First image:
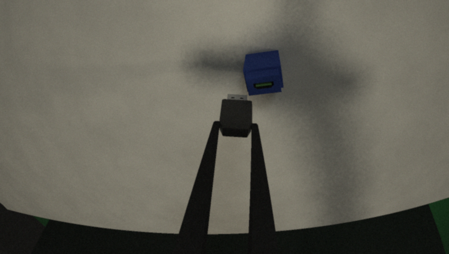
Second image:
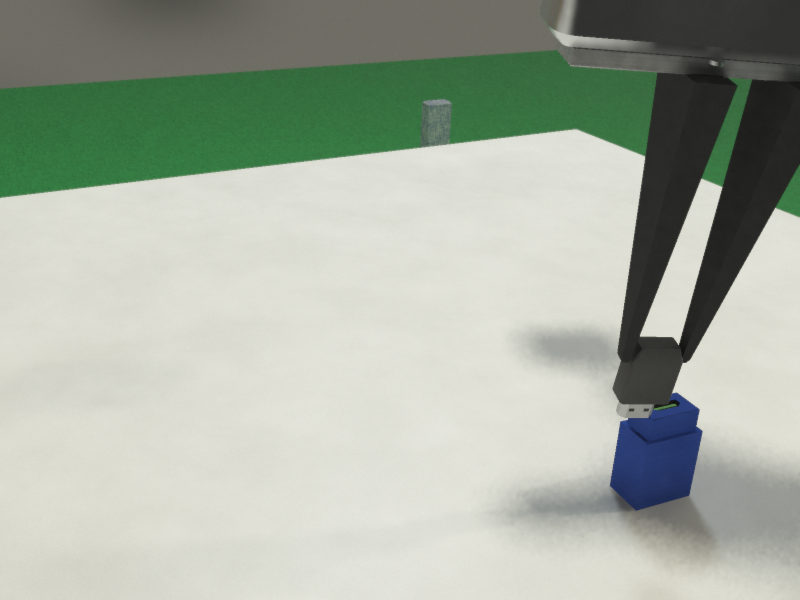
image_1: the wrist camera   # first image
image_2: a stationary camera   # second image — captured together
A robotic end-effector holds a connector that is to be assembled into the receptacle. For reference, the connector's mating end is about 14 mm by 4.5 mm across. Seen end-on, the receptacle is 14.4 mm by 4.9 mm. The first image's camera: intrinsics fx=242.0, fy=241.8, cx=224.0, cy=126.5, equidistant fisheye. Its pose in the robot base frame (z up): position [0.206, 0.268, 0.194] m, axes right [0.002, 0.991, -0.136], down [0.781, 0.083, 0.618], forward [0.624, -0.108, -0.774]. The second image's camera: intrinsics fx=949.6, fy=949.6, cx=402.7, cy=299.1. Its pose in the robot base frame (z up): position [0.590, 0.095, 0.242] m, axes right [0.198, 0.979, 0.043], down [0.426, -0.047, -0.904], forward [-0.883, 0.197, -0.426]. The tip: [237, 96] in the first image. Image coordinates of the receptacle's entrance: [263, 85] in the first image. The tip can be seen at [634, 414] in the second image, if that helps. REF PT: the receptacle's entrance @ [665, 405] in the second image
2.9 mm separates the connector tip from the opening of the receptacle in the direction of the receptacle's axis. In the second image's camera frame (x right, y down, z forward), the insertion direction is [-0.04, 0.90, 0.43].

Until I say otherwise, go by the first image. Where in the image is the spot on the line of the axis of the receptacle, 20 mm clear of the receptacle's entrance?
[263, 100]
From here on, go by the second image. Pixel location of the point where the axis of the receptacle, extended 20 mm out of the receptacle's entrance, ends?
[673, 362]
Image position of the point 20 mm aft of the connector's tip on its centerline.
[647, 374]
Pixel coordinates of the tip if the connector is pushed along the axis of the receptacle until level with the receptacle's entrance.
[633, 420]
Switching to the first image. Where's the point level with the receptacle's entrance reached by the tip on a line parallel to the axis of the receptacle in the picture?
[237, 94]
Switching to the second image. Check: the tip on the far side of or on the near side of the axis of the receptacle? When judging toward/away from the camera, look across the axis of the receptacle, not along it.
near side
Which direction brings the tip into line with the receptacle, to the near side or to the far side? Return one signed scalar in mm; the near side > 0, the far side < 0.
-17.0
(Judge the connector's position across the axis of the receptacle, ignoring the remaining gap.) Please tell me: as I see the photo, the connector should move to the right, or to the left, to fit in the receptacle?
To the right
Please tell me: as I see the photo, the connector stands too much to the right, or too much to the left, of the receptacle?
Too much to the left
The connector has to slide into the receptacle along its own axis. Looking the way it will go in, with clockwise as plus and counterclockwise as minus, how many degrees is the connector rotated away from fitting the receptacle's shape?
+15°
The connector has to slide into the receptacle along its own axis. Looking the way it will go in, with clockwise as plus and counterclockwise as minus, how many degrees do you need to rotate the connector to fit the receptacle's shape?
-15°
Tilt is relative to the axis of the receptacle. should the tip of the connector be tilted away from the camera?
no
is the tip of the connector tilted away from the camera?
yes
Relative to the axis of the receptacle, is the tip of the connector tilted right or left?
left
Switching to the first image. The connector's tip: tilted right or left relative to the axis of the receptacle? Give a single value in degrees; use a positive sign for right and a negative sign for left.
-4
